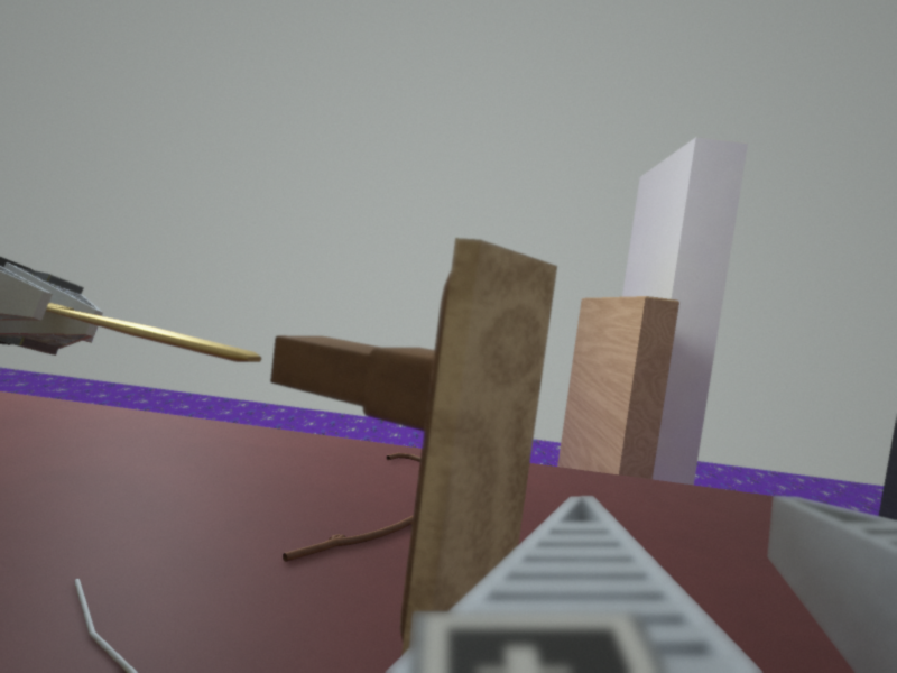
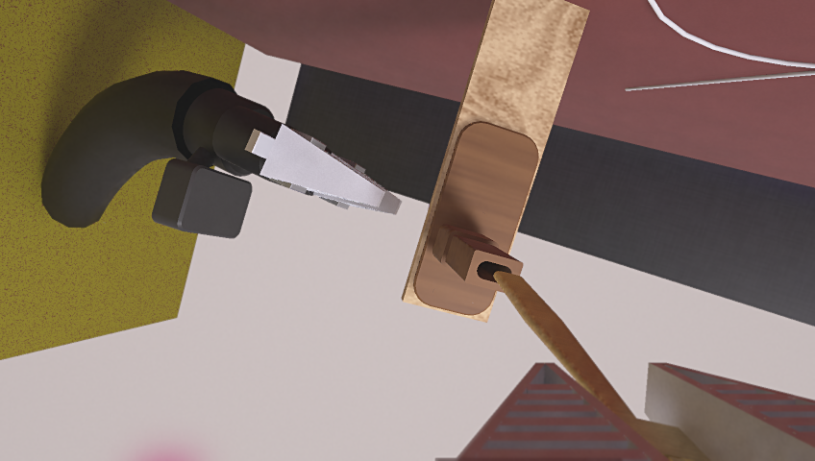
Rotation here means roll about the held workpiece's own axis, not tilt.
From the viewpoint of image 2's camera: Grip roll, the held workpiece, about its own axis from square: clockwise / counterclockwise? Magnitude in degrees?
Clockwise, 13°
